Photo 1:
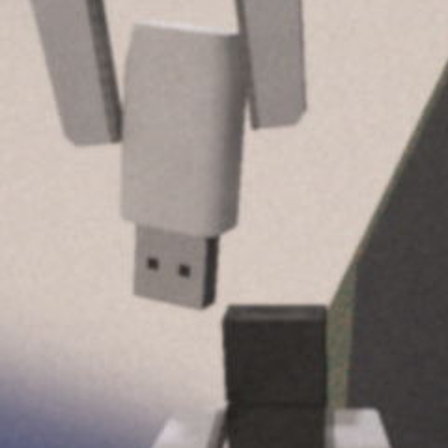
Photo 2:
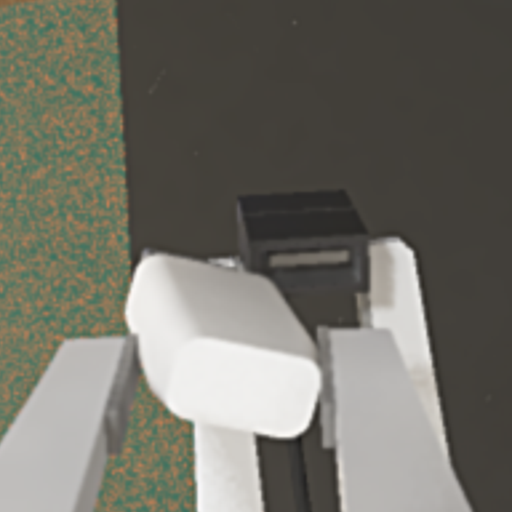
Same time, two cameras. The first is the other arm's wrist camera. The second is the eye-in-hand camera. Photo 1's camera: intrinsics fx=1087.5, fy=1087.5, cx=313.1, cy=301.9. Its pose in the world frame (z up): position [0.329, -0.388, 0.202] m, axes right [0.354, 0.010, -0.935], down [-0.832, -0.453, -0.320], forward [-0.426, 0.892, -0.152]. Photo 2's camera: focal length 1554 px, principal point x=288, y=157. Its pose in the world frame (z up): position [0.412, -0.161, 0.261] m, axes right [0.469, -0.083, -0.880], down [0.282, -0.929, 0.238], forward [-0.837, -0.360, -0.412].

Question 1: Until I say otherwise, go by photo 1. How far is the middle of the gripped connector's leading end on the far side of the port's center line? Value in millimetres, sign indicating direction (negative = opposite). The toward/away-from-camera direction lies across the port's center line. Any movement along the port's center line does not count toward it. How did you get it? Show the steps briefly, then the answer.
Photo 1: tip at x=174, y=299, port at x=274, y=312
Photo 2: tip at x=187, y=274, port at x=310, y=267
Let g be the gap along the axis, d the offset away from photo 1's camera, and s the offset to the right in photo 1
s ≈ -15.0 mm
In photo 1 it looks 2.4 mm out along the axis: 0.94 g + 0.33 d + 0.02 s = 2.4
In photo 2 it looks -4.4 mm out along the axis: 0.3 g - 0.94 d + 0.14 s = -4.4
Solving: g = 1.8 mm, d = 3.0 mm
Answer: 3.0
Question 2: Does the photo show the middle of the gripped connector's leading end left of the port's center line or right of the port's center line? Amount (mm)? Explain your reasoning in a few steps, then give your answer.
Tip at x=174, y=299, port at x=274, y=312
Gap along the axis ≈ 1.7 mm
Pushed straight in, it lands at x=174, y=310
Its miss has a component of 99.6 px left
Scale that way ≈ 6.65 px/mm
Offset = 99.6 / 6.65 = 15.0 mm
Answer: left, 15.0 mm
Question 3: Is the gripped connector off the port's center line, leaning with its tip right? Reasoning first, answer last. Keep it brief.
Tip at x=174, y=299
30 mm back along its center line: x=184, y=100
If it were straight, that would be at x=161, y=99
The difference has a component of 23.2 px right
At about 7.08 px/mm, that's 23.2 / 7.08 = 3.3 mm
Its back end leans asin(3.3 / 30) = 6° that way, so its tip points left
Answer: no
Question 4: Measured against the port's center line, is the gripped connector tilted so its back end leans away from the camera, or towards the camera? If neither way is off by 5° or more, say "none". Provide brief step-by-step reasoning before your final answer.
Tip at x=174, y=299
30 mm back along its center line: x=184, y=100
If it were straight, that would be at x=161, y=99
The difference has a component of 0.4 px towards the camera
At about 1.01 px/mm, that's 0.4 / 1.01 = 0.4 mm
Its back end leans asin(0.4 / 30) = 1° that way, so its tip points away from the camera
Answer: none
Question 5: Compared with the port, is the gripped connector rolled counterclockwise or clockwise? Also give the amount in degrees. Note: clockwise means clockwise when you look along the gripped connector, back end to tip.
clockwise, 18°
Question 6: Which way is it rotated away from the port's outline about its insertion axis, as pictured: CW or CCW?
CW
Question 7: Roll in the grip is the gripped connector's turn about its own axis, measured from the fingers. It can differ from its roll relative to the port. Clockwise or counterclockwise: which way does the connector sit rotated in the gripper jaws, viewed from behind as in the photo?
Clockwise
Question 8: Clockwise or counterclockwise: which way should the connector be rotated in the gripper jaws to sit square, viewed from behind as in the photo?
Counterclockwise
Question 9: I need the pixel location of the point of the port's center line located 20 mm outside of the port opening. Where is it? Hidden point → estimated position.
x=270, y=181
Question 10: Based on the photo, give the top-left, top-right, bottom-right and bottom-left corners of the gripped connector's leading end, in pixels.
x=132, y=295, x=147, y=288, x=216, y=303, x=202, y=312
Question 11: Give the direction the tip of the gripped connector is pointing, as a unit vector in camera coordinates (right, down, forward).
[-0.09, 0.94, 0.32]
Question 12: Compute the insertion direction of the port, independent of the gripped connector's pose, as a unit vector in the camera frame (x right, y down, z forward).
[0.02, 0.95, 0.32]
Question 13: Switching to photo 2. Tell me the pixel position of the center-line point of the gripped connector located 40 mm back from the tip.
x=244, y=387
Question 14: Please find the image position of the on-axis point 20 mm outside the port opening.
x=329, y=318
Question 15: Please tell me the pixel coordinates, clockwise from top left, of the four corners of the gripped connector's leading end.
x=144, y=246, x=238, y=267, x=229, y=302, x=134, y=281
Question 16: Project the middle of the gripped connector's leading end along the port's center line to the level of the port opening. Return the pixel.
x=186, y=270
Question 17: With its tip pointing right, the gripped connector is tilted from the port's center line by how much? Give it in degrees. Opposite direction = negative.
-6
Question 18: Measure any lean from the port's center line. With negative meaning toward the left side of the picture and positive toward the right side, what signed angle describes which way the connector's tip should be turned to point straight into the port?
+6°
